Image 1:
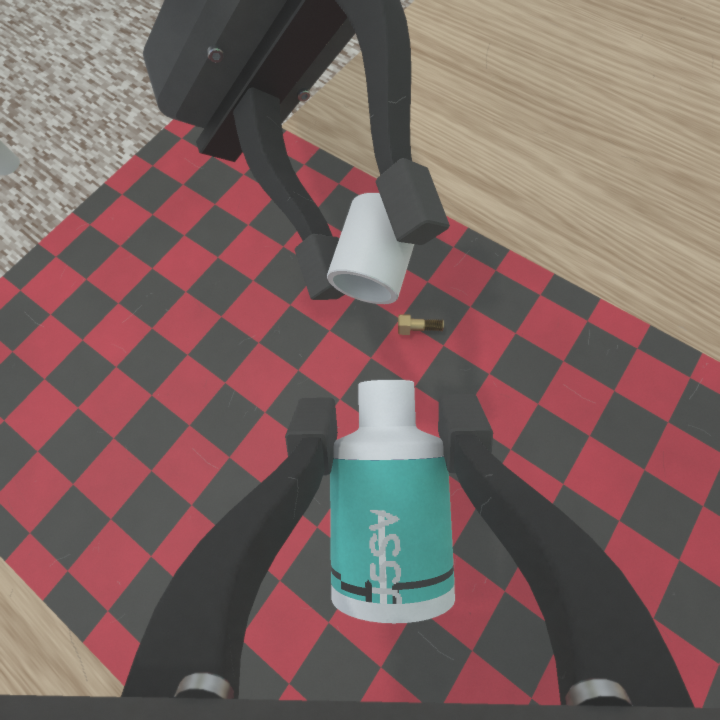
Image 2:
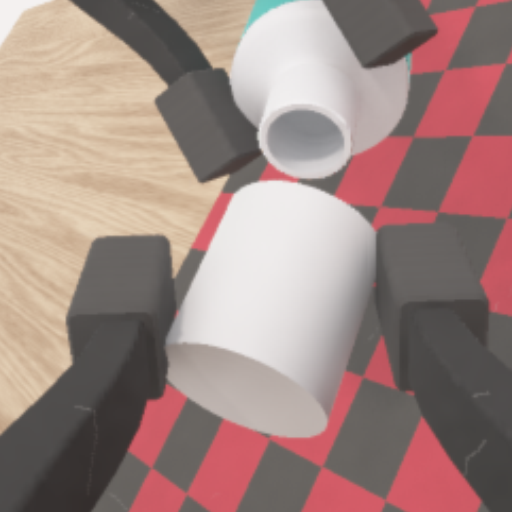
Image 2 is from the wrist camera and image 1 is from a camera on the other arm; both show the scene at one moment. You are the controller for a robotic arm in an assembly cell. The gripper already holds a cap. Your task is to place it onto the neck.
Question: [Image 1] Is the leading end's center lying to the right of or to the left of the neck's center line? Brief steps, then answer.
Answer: Leading end at (361, 288), neck at (386, 382)
Gap along the axis ≈ 27.6 mm
Pushed straight on, it lands at (364, 383)
Its miss has a component of 22.0 px left
Scale that way ≈ 3.56 px/mm
Offset = 22.0 / 3.56 = 6.2 mm
Answer: Left
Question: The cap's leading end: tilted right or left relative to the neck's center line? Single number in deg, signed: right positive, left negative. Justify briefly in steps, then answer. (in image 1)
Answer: Leading end at (361, 288)
20 mm back along its center line: (381, 228)
If it were straight, that would be at (360, 224)
The difference has a component of 20.9 px right
At about 3.34 px/mm, that's 20.9 / 3.34 = 6.3 mm
Its rear end leans asin(6.3 / 20) = 18° that way, so its leading end points left
Answer: -18
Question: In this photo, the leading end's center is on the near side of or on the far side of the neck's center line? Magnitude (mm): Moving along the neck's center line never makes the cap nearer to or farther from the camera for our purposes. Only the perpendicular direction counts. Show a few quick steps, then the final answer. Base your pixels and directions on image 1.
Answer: Image 1: leading end at (361, 288), neck at (386, 382)
Image 2: leading end at (305, 231), neck at (305, 142)
Let g be the gap along the axis, d the offset away from image 1's camera, and s the offset to the right in image 1
s ≈ -6.2 mm
In image 1 it looks 27.6 mm out along the axis: 0.99 g - 0.11 d = 27.6
In image 2 it looks 2.7 mm across the axis (right is positive): 0.81 d - 0.58 s = 2.7
Solving: g = 27.8 mm, d = -1.1 mm
Answer: 1.1 mm to the near side
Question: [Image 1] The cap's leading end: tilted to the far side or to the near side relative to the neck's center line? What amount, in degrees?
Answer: 3° to the near side
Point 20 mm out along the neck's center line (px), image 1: (383, 314)
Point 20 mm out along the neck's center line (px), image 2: (286, 221)
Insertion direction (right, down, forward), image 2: [0.20, -0.58, 0.79]
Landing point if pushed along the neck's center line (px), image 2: (328, 118)
